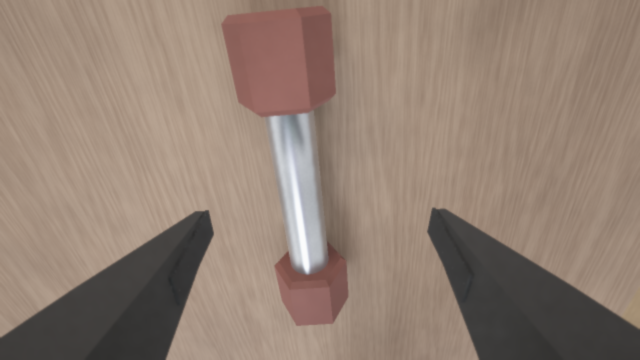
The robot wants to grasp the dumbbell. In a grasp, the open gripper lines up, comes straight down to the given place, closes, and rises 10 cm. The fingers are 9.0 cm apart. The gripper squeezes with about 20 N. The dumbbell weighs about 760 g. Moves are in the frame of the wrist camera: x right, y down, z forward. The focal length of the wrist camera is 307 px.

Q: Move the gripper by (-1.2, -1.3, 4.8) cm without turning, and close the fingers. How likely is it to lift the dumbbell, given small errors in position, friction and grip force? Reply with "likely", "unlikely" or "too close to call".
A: likely

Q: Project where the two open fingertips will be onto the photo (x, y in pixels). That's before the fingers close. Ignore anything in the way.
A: (220, 187) and (377, 186)

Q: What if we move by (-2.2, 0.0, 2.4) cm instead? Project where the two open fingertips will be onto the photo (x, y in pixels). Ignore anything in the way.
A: (184, 215) and (367, 213)

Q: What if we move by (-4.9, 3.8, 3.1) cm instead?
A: (139, 286) and (313, 285)
